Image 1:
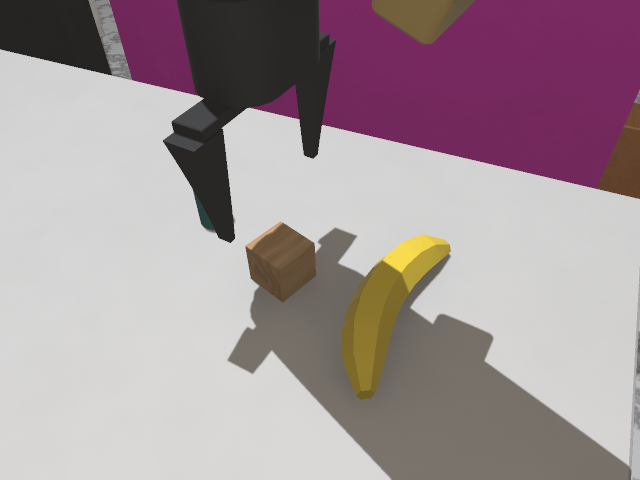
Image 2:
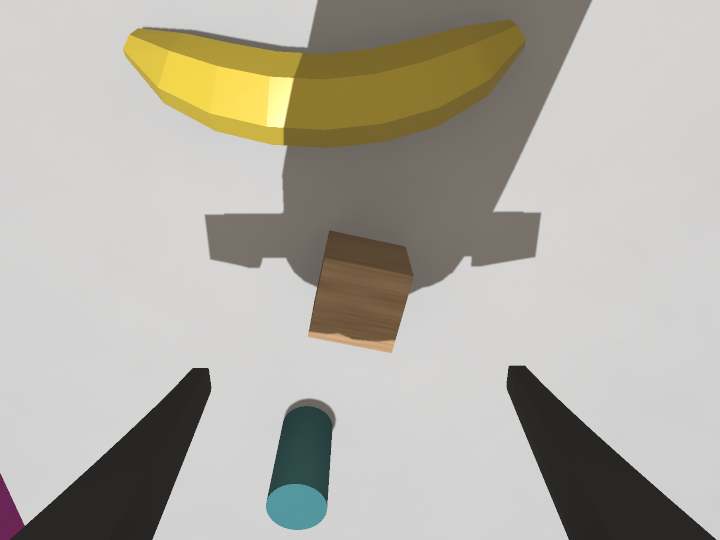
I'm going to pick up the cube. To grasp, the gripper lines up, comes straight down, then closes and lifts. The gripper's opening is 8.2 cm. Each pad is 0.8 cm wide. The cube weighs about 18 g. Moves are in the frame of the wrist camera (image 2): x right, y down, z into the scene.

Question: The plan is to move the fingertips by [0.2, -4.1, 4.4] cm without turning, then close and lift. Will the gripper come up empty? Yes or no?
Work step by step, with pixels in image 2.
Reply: Open fingertips: [252, 239] and [478, 237]
Their height above the table: 1.5 cm
Way in: clear.
The fingers overlap it by 1.6 cm from their tips.
They meet a corner or a slope.
That's too steep for friction to hold.
Answer: Yes

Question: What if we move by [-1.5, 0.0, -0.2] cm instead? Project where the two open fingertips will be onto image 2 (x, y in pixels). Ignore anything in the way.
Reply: [154, 379] and [456, 377]

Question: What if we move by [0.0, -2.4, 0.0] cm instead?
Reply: [210, 290] and [507, 288]

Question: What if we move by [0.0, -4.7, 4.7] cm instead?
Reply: [248, 222] and [470, 220]

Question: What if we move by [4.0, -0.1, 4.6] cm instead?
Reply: [356, 348] and [579, 346]
